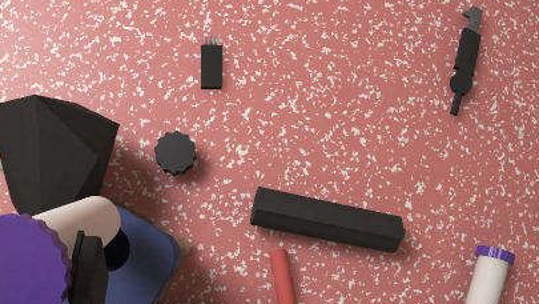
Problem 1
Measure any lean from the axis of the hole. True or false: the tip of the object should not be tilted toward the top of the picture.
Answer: True
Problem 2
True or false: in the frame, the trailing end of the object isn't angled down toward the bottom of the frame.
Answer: False
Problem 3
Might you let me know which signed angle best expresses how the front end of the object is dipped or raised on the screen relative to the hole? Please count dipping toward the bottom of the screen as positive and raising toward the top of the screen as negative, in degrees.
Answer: -9°
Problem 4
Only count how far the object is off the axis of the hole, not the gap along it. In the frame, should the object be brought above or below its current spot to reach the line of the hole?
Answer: Below
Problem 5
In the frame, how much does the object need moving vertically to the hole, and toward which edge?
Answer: 10.8 mm, toward the bottom edge
